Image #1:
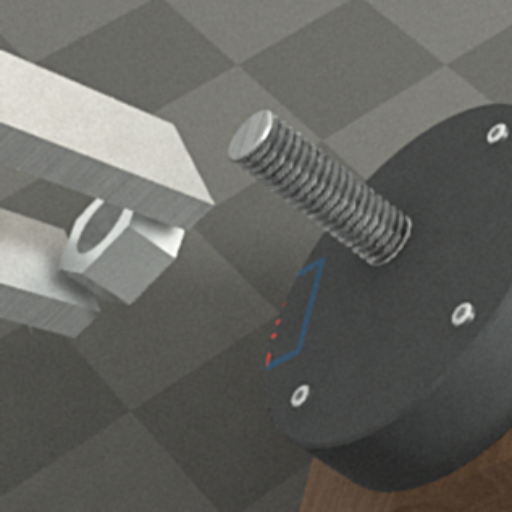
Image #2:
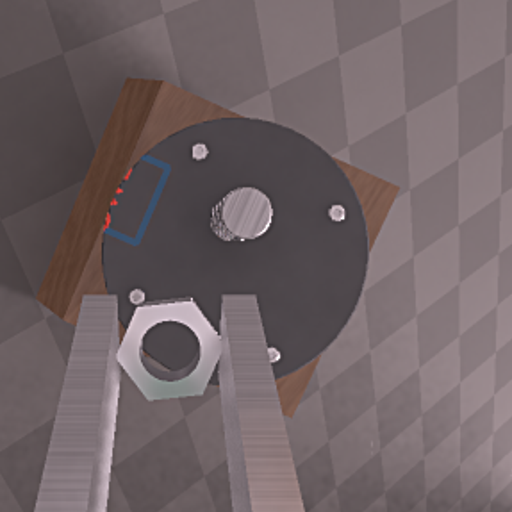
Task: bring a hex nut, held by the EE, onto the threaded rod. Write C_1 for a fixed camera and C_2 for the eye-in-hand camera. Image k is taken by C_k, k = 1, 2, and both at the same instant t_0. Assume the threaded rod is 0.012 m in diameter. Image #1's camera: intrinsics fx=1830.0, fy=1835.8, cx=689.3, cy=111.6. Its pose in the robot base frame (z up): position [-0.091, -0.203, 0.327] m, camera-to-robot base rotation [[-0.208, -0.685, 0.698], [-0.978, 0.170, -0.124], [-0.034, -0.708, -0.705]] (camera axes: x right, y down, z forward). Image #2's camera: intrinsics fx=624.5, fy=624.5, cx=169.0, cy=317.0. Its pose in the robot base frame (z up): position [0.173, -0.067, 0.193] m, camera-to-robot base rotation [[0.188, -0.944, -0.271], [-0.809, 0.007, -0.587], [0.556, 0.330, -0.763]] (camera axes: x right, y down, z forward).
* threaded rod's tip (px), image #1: [248, 134]
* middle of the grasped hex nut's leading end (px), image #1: [149, 254]
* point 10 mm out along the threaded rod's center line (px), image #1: [207, 103]
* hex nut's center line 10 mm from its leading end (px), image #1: [102, 223]
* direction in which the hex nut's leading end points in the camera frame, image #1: [0.63, 0.58, 0.52]
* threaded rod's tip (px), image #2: [246, 213]
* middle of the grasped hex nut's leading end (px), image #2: [170, 343]
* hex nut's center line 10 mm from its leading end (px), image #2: [170, 351]
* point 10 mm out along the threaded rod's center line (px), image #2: [252, 210]
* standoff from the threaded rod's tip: 8 mm
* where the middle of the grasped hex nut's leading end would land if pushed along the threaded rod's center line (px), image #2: [170, 337]
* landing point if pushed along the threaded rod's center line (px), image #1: [187, 281]

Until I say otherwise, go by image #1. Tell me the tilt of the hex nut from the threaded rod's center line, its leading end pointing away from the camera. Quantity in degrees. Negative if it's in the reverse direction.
0

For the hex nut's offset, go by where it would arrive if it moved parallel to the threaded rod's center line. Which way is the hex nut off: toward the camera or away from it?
Toward the camera, 19 mm.

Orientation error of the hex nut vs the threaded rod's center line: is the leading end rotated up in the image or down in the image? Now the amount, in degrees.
0 deg
